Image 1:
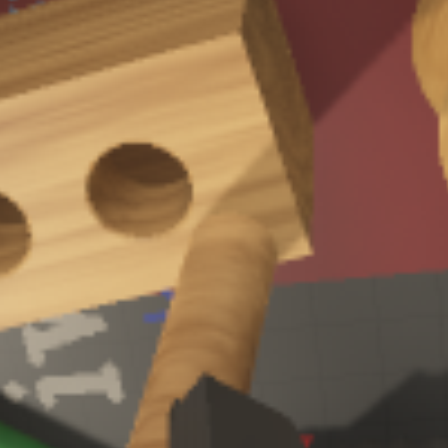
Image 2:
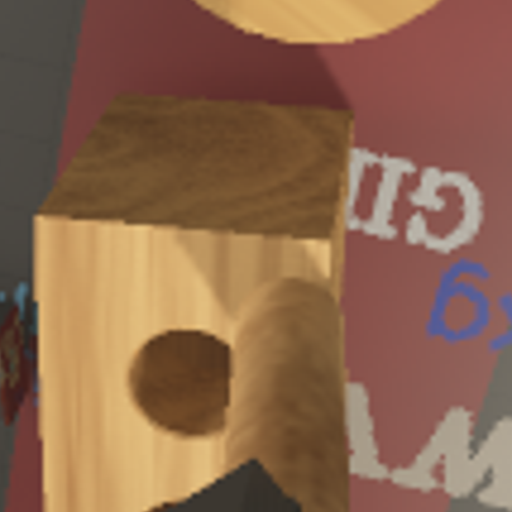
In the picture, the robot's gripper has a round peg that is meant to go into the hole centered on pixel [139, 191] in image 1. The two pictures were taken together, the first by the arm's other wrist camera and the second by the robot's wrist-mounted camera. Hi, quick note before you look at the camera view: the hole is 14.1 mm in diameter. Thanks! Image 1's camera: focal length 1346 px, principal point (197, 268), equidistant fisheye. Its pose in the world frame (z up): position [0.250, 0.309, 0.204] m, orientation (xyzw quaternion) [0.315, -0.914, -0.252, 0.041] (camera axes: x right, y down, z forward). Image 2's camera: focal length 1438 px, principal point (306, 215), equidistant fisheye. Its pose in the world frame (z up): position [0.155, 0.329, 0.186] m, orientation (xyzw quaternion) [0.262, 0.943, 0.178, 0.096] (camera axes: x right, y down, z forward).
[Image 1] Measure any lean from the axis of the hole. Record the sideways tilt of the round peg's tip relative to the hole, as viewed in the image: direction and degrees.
Right, 3°

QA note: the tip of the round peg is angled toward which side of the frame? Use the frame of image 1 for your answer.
Right
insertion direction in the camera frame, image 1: [0.08, -0.49, 0.87]
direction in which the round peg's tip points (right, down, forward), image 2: [0.01, -0.49, 0.87]
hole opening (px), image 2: (188, 385)
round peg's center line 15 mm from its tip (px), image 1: (215, 318)
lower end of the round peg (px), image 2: (290, 324)
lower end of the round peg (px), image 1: (232, 250)
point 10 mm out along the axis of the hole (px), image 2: (174, 430)
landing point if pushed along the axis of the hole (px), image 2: (290, 319)

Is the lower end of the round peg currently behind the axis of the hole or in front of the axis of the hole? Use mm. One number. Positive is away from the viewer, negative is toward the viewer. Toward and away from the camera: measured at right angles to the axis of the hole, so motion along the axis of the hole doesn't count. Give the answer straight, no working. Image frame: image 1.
5.4

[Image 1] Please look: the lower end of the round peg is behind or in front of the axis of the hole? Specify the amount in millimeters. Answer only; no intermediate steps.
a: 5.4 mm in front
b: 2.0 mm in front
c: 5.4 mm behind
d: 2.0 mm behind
c
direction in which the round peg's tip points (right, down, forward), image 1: [0.16, -0.58, 0.80]
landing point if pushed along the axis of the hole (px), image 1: (233, 246)
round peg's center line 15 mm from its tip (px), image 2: (287, 406)

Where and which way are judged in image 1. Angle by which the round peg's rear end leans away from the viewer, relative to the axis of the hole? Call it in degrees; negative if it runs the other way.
7

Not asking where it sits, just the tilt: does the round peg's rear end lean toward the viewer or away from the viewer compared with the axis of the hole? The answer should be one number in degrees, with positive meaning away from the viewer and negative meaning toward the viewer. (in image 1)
7
